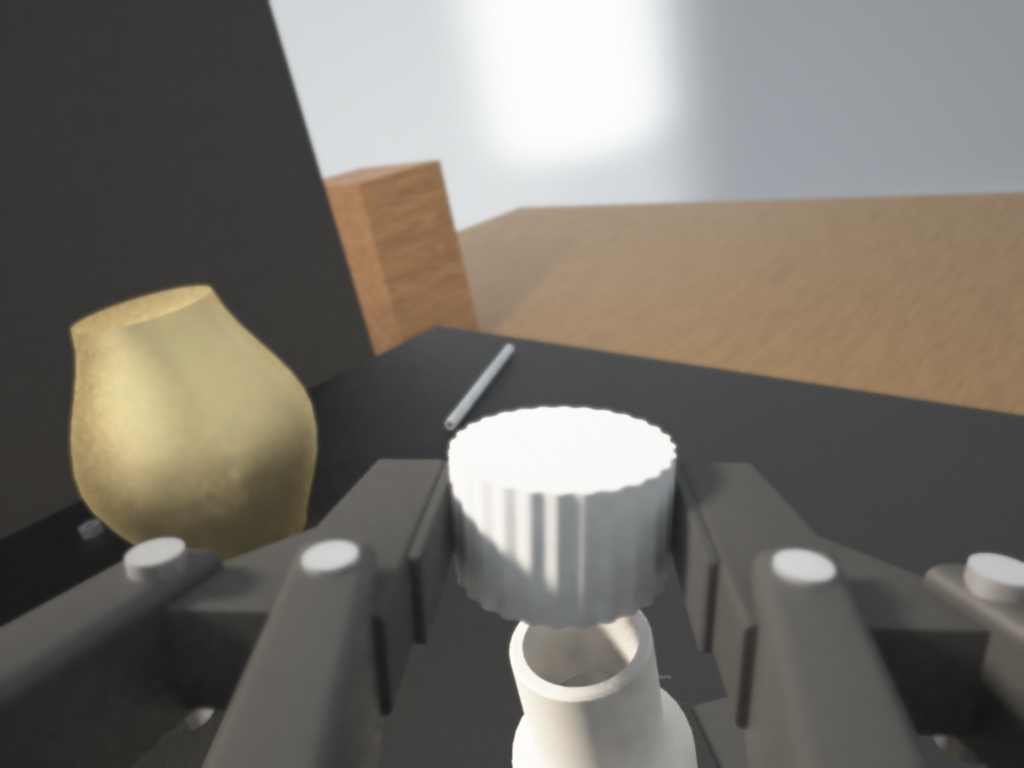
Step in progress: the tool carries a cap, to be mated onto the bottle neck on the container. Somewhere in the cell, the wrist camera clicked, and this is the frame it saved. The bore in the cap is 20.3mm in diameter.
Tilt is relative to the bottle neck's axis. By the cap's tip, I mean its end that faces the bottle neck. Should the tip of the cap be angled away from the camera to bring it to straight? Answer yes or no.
yes

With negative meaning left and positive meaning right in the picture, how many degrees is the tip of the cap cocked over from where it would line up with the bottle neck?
-10°
